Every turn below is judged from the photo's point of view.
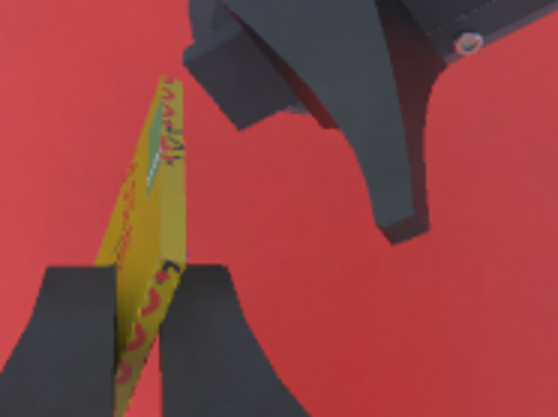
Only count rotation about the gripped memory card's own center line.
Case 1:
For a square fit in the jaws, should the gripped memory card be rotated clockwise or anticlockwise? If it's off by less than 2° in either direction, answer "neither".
Anticlockwise

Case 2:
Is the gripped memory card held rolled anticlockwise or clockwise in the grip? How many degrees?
Clockwise, 18°
